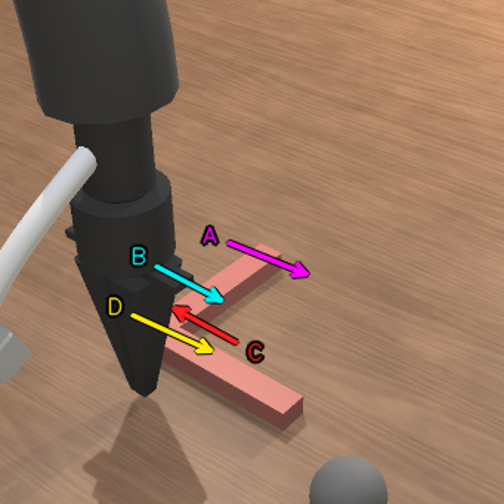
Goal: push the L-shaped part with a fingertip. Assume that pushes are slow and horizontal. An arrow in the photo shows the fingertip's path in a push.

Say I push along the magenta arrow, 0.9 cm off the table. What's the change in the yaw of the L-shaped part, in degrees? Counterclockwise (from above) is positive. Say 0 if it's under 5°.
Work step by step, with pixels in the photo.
The push goes from (229, 242) to (306, 274).
In the photo, it goes mostly right.
The center of mass is at (219, 331).
The push's line passes above the center of mass.
Pushing right, above the center of mass, turns it clockwise.
Answer: -25
